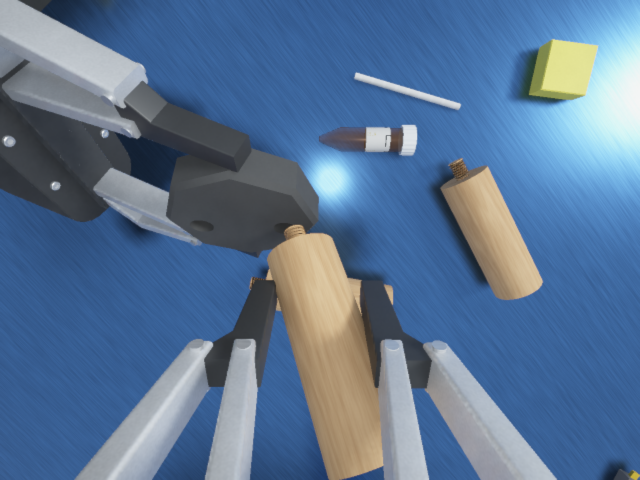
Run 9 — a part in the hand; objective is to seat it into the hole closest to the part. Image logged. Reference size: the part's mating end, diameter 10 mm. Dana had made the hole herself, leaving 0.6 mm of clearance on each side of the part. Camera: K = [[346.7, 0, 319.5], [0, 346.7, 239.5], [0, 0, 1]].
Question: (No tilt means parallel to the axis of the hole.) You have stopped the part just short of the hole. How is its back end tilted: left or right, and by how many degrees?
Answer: Right, 18°
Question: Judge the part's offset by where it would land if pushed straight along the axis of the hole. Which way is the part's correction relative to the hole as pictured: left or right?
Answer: Left
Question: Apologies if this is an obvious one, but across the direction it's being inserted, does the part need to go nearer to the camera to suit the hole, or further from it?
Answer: further
